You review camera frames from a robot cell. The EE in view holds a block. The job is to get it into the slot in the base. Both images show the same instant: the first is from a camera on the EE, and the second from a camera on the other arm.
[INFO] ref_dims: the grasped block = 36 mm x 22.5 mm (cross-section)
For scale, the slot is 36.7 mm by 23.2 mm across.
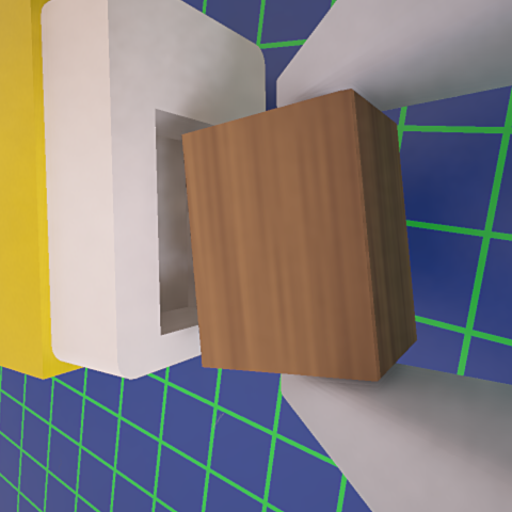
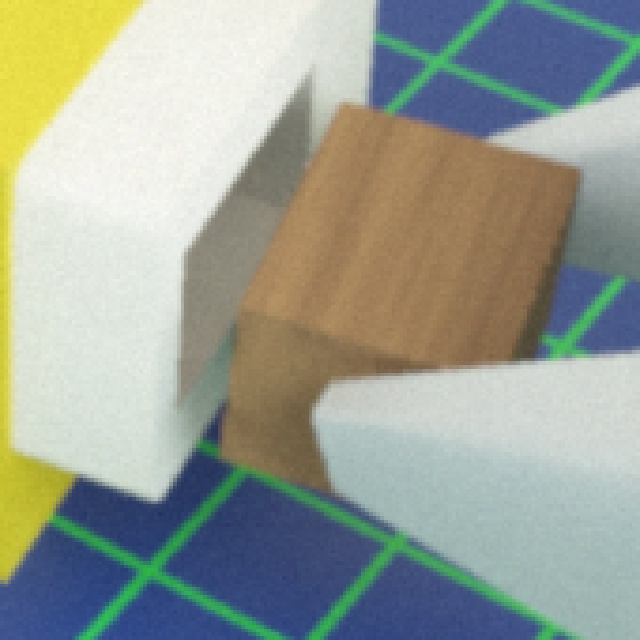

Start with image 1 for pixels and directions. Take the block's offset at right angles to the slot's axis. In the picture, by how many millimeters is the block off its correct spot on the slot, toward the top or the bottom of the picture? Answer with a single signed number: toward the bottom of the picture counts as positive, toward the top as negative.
+4.4 mm
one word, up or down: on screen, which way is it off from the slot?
down
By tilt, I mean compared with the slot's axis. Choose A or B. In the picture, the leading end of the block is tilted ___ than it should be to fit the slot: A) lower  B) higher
A
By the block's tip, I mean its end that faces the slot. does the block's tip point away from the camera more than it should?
no
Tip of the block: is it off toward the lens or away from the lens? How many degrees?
Toward the lens, 3°
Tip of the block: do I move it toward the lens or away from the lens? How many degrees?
Away from the lens, 3°
